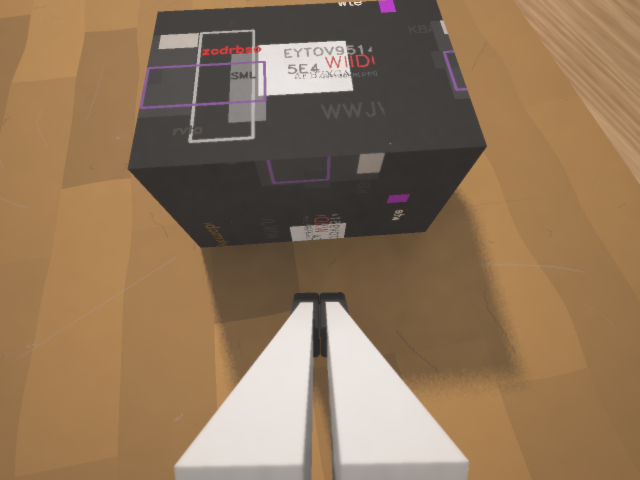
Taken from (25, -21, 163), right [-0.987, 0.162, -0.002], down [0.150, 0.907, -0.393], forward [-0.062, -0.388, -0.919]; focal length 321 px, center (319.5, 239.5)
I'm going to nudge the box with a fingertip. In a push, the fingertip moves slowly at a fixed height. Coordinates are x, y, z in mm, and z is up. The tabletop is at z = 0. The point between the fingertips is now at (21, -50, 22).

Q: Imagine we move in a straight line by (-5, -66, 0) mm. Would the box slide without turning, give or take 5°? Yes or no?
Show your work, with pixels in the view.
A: The push goes from (319, 305) to (308, 178).
In the view, it goes mostly up.
The center of mass is at (307, 134). Projected to the push's height, it's at (307, 152).
The push's line passes through the center of mass.
Pushing up, through the center of mass, slides it with almost no turn.
Answer: Yes
